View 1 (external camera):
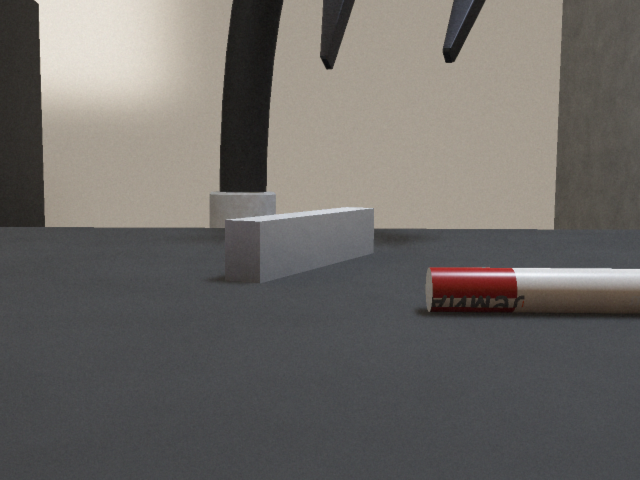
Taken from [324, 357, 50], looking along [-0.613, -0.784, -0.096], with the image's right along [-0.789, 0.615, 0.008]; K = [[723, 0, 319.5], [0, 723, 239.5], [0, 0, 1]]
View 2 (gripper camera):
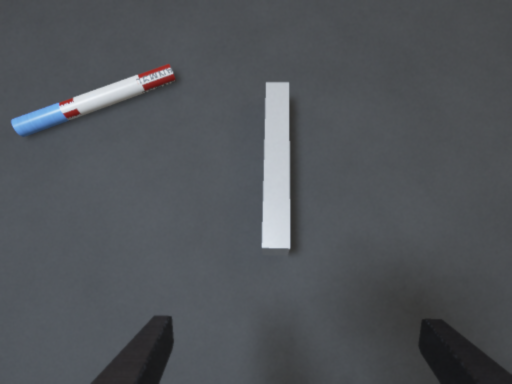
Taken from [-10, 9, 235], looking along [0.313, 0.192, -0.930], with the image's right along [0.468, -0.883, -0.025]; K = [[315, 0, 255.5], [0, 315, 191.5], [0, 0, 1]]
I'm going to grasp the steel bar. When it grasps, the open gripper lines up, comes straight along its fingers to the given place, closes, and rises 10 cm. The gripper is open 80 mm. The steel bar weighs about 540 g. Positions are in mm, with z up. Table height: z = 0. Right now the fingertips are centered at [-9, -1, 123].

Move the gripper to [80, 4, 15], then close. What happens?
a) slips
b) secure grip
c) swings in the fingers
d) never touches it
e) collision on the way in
e

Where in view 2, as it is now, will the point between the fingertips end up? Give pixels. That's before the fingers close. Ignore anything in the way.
[327, 202]

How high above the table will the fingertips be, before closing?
15 mm
